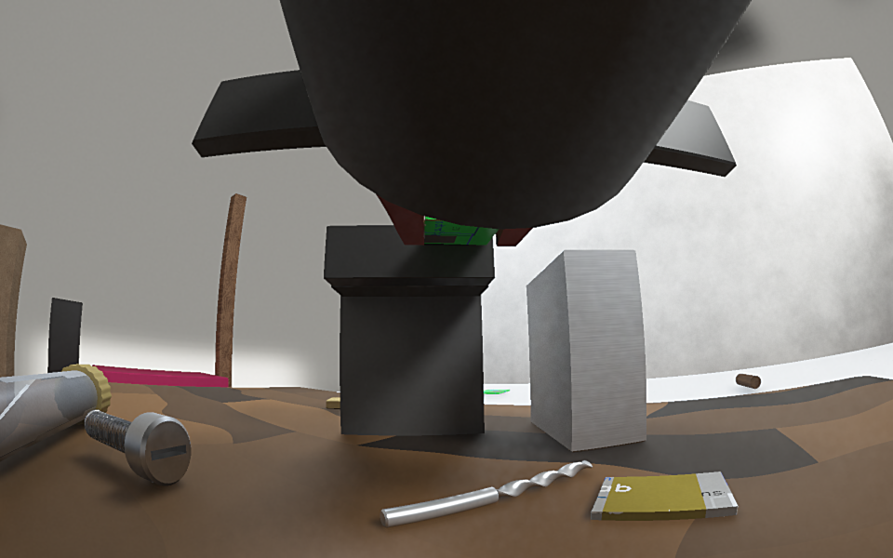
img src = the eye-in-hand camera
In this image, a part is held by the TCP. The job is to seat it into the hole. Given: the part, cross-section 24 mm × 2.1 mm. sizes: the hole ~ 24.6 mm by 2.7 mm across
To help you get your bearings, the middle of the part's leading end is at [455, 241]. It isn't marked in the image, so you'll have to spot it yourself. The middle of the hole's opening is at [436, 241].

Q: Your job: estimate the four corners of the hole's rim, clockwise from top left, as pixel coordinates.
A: [404, 238], [468, 238], [468, 245], [404, 245]
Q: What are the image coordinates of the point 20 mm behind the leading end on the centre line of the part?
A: [460, 228]
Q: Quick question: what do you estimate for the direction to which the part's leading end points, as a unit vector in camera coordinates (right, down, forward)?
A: [-0.07, 0.13, 0.99]
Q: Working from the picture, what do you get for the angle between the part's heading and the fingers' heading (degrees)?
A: 13°
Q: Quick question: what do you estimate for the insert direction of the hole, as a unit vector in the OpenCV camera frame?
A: [-0.08, 0.21, 0.98]
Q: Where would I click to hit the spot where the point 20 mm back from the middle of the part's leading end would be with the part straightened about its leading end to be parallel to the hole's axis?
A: [461, 223]
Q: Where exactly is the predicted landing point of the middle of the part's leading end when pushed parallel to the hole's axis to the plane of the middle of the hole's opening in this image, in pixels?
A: [455, 241]
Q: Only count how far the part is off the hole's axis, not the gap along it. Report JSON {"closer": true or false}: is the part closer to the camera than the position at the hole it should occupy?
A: {"closer": false}
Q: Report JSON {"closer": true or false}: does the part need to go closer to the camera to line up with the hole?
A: {"closer": true}
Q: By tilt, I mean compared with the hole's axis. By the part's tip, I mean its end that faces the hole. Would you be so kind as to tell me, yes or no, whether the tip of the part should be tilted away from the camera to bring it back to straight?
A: No
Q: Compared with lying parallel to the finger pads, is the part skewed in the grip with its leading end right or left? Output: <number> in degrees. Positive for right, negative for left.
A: -1
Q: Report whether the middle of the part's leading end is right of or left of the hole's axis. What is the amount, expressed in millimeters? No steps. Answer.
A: right, 7 mm
